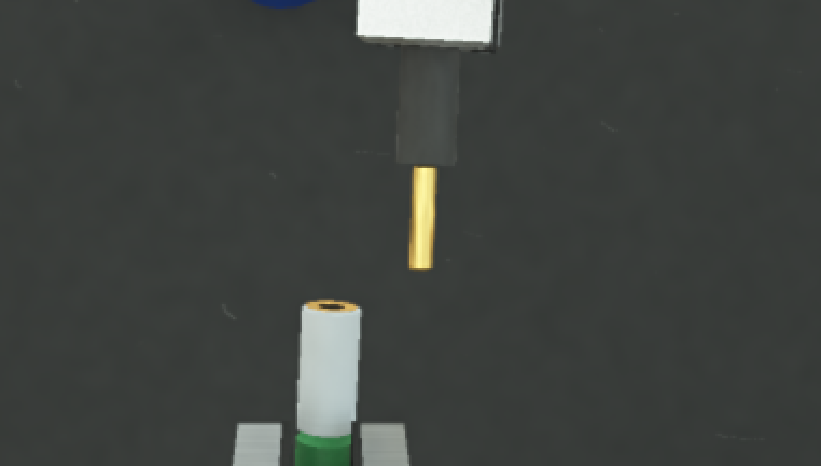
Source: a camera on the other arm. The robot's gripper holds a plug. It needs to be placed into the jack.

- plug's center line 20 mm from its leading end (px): (425, 152)
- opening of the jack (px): (331, 306)
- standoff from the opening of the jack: 3 mm
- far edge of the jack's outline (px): (332, 304)
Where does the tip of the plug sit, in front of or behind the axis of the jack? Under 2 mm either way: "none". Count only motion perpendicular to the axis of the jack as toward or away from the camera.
behind
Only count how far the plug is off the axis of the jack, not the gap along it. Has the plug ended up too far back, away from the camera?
Yes
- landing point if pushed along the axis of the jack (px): (419, 287)
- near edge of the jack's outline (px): (330, 309)
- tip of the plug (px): (420, 270)
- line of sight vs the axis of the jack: 78°
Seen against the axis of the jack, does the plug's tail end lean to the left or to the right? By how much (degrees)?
0°
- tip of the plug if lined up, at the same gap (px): (332, 287)
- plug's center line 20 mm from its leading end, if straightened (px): (426, 152)
